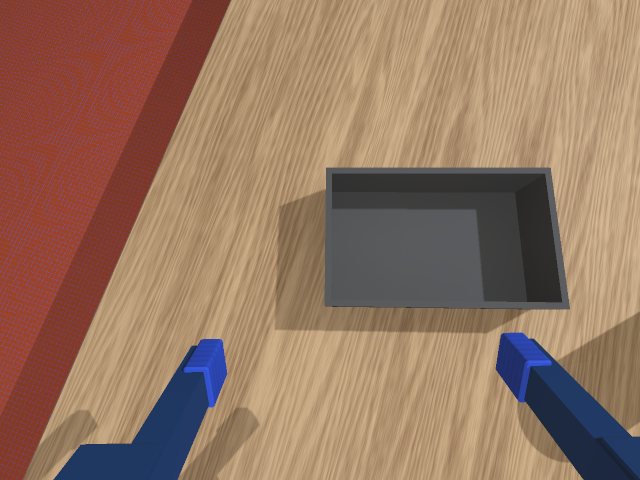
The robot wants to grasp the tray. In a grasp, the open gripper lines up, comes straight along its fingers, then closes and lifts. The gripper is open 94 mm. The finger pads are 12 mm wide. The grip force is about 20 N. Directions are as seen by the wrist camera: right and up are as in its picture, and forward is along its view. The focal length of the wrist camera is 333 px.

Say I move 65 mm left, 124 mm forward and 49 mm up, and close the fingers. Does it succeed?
No.

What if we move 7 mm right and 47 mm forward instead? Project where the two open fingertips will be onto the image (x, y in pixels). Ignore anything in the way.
(266, 323) and (459, 318)

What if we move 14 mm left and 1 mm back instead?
(185, 357) and (458, 352)

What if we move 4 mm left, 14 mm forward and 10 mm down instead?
(224, 369) and (467, 365)

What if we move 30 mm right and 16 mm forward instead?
(312, 342) and (551, 337)
